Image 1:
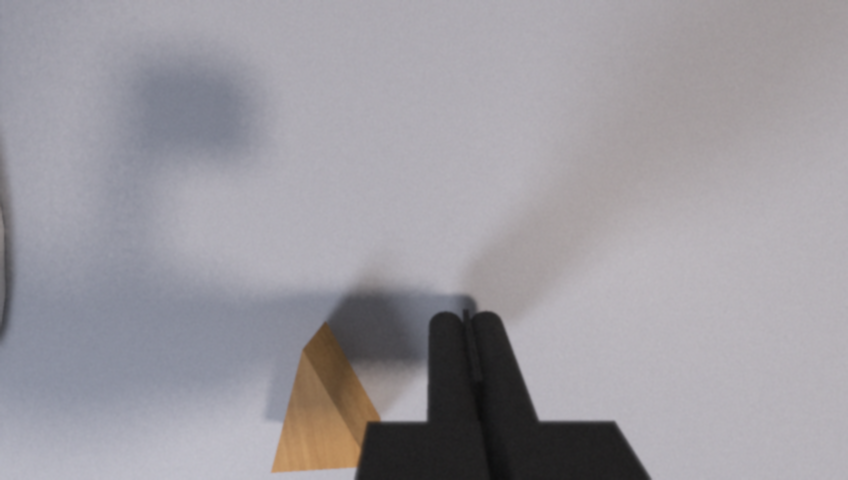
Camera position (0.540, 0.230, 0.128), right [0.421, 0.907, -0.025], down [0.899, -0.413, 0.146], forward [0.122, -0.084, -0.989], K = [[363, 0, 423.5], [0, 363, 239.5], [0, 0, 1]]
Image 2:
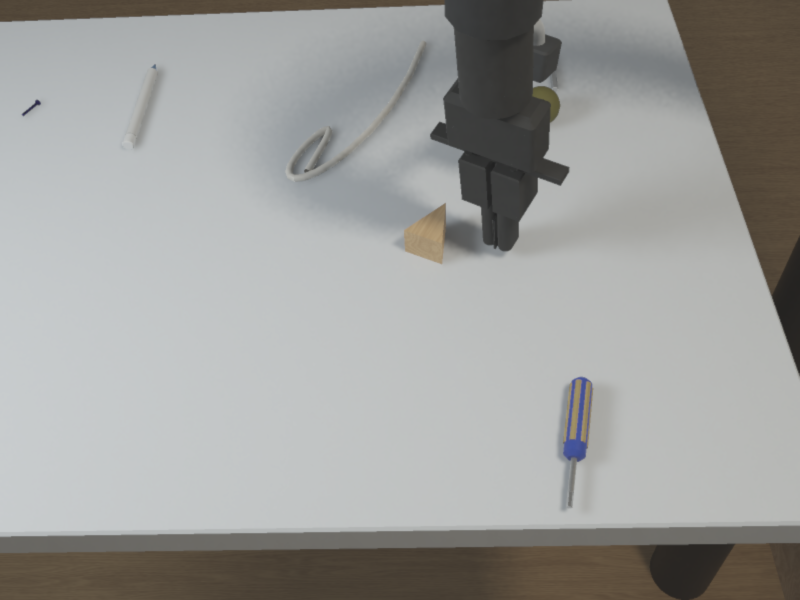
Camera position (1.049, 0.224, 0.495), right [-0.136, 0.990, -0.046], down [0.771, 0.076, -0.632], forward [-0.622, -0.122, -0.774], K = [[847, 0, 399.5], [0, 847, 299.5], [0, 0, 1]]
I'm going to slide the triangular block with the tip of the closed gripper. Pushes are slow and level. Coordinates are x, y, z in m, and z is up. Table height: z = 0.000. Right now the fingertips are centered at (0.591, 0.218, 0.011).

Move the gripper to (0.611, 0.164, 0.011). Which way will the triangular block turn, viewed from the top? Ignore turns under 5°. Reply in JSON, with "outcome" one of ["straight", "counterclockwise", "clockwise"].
{"outcome": "clockwise"}

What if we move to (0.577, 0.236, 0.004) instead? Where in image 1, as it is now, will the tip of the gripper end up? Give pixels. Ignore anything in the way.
(495, 276)

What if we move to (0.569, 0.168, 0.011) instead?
(303, 340)

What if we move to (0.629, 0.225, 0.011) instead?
(527, 427)

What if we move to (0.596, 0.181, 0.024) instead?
(367, 416)
